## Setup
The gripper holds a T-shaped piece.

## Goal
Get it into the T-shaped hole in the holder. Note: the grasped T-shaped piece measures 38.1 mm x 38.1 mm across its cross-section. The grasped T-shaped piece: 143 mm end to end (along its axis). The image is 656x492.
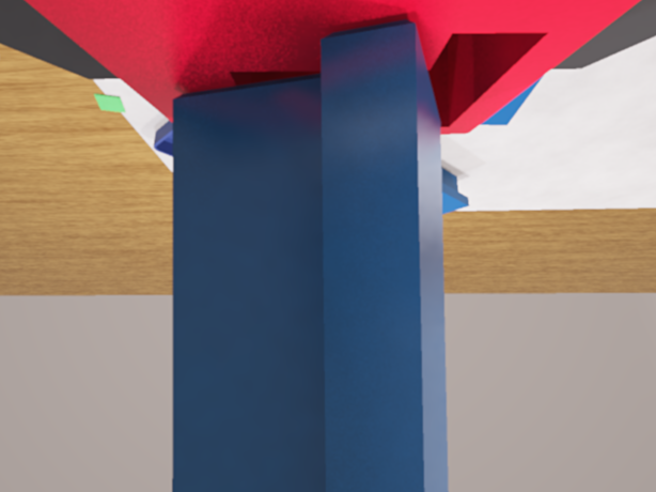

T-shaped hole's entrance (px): [363, 94]
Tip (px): [308, 95]
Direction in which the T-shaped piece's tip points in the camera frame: [-0.01, -1.00, 0.04]
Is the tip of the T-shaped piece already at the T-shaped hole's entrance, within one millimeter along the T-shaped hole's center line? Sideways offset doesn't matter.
Yes
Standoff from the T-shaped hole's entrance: 0.2 mm
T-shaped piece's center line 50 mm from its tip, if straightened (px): [311, 415]
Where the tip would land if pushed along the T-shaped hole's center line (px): [308, 94]
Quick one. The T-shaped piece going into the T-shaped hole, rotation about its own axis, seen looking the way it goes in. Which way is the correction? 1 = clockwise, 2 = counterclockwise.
1
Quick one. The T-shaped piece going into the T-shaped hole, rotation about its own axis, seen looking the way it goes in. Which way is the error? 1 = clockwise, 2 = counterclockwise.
2
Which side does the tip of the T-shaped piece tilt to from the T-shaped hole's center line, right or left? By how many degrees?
0°
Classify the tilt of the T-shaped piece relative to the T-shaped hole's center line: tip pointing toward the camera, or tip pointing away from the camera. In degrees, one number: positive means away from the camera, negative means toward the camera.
0
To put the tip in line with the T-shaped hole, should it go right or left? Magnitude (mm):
Right, 8.7 mm
